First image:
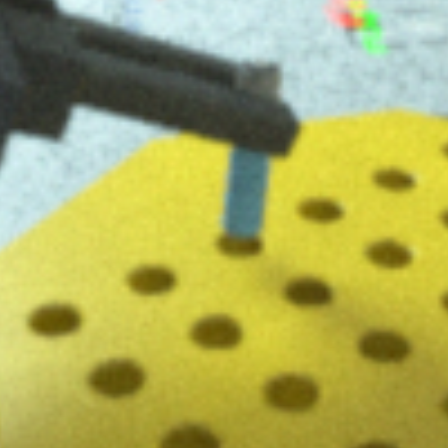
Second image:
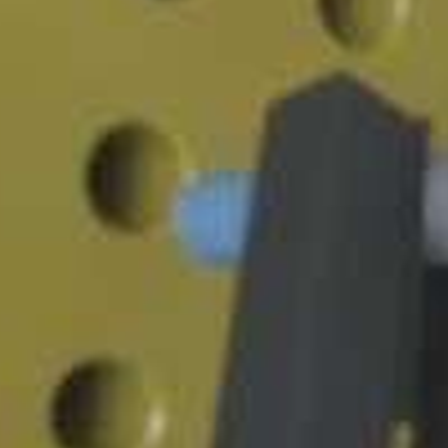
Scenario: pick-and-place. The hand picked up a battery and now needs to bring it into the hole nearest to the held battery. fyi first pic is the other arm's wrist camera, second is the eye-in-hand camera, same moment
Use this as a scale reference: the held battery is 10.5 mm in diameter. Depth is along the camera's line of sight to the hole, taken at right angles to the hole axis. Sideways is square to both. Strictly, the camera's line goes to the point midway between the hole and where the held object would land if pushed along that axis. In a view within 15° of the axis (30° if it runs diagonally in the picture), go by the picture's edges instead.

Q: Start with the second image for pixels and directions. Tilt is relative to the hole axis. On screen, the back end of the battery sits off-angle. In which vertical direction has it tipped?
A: Up

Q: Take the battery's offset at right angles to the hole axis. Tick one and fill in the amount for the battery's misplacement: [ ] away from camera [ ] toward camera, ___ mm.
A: Away from camera, 5 mm

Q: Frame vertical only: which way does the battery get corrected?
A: Toward the top

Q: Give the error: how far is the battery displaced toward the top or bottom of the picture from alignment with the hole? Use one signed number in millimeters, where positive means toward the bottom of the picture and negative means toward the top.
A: +3 mm

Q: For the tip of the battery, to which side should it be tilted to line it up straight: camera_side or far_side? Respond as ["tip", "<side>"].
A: ["tip", "far_side"]
